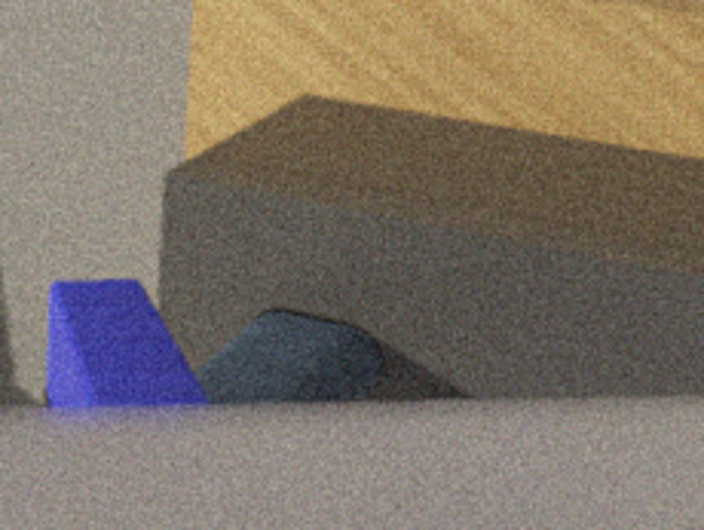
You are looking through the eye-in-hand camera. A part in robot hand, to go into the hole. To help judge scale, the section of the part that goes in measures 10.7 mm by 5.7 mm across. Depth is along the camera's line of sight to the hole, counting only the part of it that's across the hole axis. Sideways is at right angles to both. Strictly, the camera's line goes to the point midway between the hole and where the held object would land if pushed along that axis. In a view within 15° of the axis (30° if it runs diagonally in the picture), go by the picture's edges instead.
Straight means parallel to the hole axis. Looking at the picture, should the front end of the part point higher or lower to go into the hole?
lower
